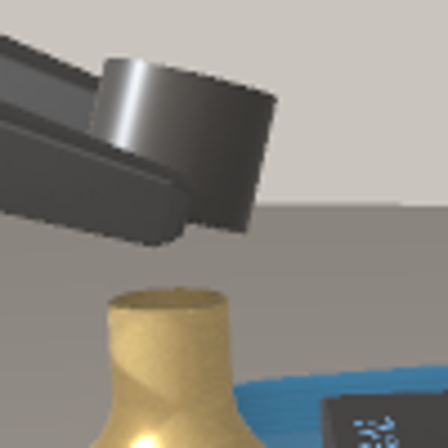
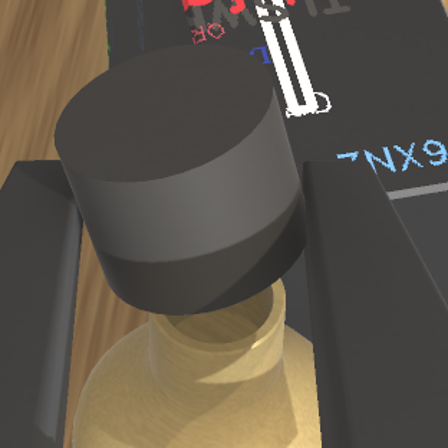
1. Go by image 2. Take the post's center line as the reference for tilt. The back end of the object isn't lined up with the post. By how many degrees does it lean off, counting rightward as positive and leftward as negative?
-14.8°
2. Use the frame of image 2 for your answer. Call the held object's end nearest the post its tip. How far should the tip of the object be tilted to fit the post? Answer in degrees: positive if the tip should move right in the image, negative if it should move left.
-14.8°
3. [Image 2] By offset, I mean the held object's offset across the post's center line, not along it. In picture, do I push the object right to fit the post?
Yes
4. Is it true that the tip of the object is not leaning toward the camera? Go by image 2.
No
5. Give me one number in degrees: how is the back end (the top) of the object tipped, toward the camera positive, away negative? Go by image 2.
-13.2°
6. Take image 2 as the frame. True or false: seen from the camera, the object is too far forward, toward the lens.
True
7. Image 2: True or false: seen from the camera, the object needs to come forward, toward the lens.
False
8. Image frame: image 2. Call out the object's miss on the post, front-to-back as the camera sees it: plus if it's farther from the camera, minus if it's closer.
-0.7 mm
